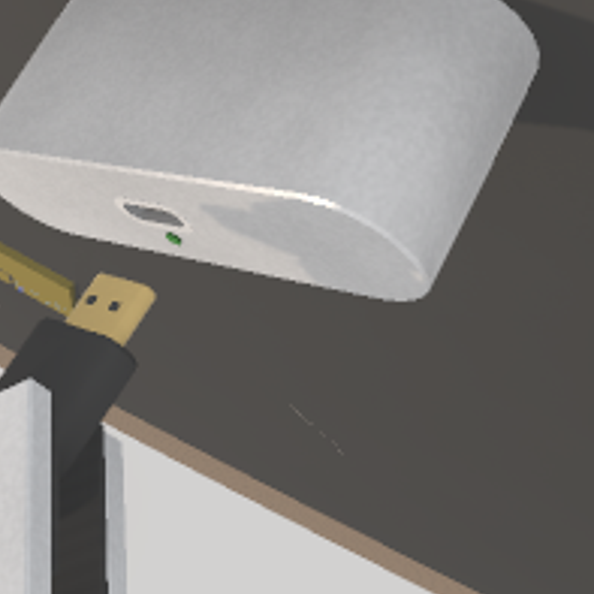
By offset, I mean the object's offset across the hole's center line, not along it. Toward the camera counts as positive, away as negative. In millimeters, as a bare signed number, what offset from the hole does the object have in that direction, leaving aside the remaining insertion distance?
10.7
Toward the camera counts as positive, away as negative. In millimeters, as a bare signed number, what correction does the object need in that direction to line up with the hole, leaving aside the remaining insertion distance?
-10.7
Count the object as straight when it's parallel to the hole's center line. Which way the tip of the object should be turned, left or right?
It should be turned to the left.
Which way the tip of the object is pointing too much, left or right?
It points too much to the right.
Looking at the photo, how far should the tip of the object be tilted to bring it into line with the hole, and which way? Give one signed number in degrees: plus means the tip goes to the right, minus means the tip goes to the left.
-3°
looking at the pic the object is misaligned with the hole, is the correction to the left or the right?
to the left
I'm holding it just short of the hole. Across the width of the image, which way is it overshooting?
To the right.
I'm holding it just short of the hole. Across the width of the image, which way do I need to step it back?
To the left.
